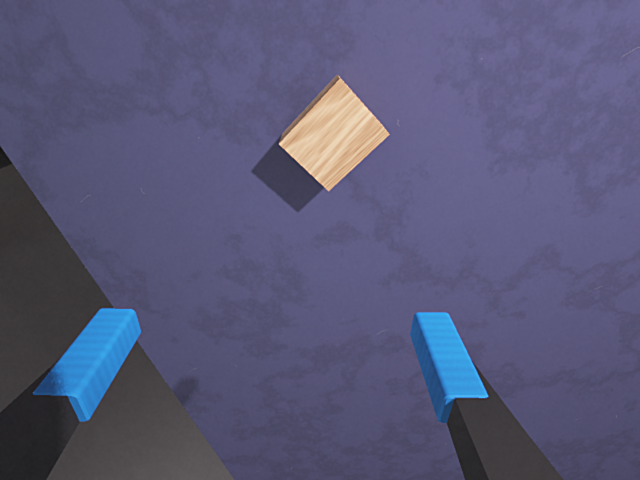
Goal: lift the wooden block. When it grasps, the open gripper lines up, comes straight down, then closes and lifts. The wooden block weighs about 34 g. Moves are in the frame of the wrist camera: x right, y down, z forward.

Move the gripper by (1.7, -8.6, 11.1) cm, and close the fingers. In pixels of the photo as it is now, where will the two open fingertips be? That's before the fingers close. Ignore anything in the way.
(258, 137) and (392, 141)

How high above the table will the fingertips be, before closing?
1.8 cm

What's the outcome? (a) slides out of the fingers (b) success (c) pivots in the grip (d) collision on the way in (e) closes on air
b
